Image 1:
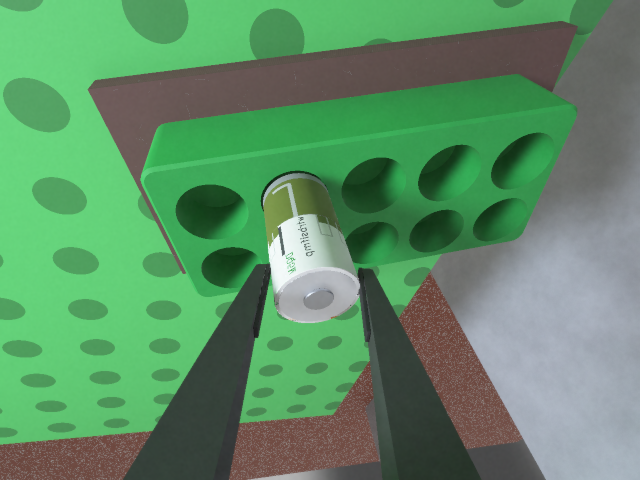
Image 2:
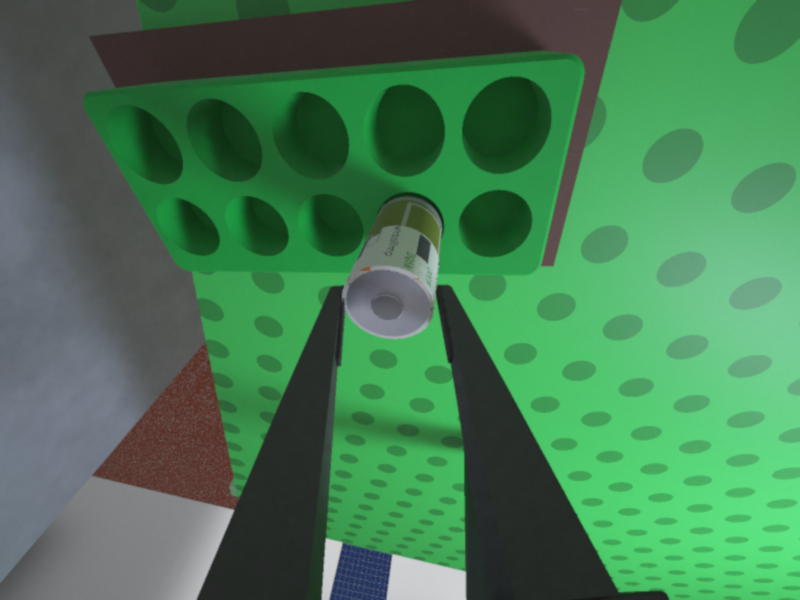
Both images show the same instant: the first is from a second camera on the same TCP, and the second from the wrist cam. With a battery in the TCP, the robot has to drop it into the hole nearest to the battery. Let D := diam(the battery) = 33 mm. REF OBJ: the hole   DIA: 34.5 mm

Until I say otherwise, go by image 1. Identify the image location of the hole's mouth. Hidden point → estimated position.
[295, 200]

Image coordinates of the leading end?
[296, 201]

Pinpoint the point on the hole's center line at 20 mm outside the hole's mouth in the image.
[300, 225]

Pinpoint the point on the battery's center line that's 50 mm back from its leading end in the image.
[313, 276]

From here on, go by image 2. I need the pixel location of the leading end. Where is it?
[408, 229]

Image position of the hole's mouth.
[409, 226]

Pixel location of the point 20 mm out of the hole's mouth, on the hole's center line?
[404, 245]

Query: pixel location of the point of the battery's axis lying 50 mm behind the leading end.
[392, 287]

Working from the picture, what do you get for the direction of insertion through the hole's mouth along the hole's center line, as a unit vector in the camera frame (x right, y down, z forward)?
[0.13, -0.63, 0.76]

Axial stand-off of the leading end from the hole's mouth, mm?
1.9 mm

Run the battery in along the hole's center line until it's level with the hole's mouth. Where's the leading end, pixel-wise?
[408, 227]

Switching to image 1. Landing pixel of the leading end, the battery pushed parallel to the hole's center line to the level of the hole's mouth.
[295, 199]

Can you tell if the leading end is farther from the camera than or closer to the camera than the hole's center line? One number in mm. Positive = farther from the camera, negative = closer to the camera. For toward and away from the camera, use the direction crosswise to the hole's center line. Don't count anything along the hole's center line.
-0.6

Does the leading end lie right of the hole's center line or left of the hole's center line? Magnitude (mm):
right, 0.4 mm

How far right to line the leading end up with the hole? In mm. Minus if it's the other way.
-0.4
